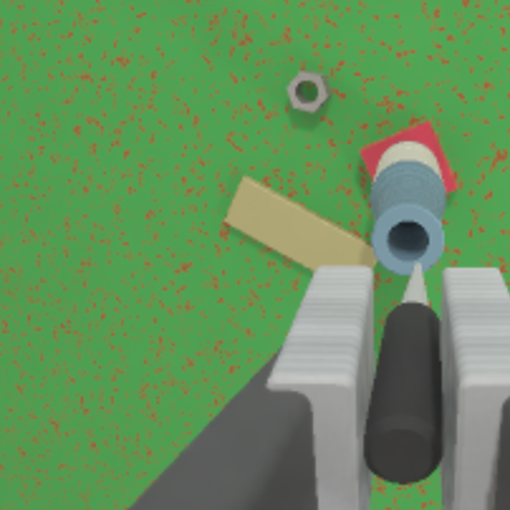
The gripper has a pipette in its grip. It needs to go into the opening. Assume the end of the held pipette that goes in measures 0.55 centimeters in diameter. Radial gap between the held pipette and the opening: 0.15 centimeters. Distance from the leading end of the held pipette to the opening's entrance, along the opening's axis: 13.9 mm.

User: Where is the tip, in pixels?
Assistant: [418, 265]

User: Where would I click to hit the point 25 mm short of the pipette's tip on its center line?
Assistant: [414, 310]

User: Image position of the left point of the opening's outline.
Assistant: [386, 241]

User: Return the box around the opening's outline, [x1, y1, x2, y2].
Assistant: [386, 220, 429, 261]

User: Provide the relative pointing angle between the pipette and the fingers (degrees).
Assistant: 2

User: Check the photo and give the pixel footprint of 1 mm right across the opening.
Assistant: 4.9

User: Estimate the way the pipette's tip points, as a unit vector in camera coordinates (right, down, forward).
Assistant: [0.05, -0.31, 0.95]

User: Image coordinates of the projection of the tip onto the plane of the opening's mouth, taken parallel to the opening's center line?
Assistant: [417, 246]

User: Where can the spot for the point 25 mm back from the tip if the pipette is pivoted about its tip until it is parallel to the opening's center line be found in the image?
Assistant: [420, 310]

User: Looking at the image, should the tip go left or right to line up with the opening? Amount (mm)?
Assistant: 1.9 mm left

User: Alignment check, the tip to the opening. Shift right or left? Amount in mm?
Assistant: 1.9 mm left

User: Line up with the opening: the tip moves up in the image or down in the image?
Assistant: up

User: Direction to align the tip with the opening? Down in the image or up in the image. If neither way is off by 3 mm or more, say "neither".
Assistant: neither

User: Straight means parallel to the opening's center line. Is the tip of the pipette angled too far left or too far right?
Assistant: Too far right

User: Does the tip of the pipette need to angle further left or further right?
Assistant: Further left

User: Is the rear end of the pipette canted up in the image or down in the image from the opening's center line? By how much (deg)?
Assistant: 0°

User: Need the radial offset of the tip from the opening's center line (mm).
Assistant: 2.2
